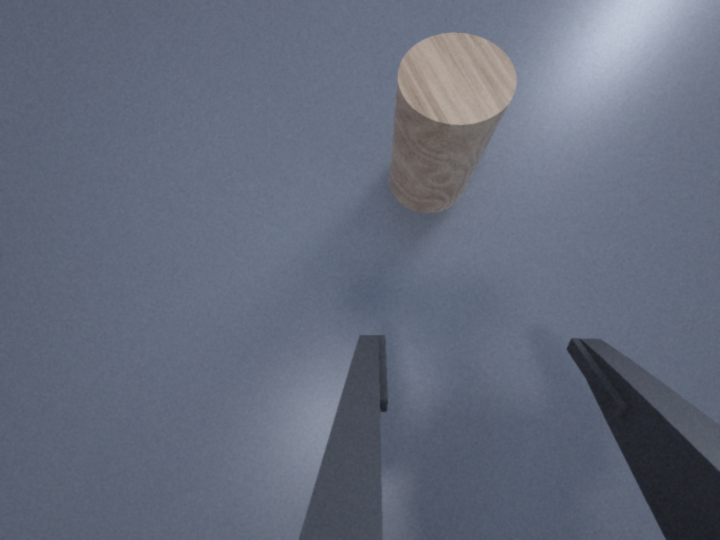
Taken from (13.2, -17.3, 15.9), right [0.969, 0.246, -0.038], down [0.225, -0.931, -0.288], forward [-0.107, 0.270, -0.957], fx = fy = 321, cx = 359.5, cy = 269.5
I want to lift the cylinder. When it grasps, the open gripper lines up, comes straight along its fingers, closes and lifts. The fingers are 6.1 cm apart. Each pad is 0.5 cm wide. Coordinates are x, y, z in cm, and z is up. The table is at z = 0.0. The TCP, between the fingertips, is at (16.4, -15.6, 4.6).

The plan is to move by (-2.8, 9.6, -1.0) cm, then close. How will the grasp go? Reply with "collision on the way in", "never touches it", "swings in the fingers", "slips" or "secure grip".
secure grip

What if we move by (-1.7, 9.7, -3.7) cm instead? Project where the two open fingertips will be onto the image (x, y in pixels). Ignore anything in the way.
(393, 160) and (507, 159)

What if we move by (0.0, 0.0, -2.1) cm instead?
(383, 343) and (537, 346)

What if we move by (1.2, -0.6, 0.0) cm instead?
(415, 367) and (603, 371)

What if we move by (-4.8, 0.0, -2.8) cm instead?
(277, 317) and (416, 320)

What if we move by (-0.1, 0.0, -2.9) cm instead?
(381, 344) and (526, 347)

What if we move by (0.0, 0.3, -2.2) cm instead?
(384, 337) and (537, 339)

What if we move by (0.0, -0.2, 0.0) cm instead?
(384, 345) and (567, 348)
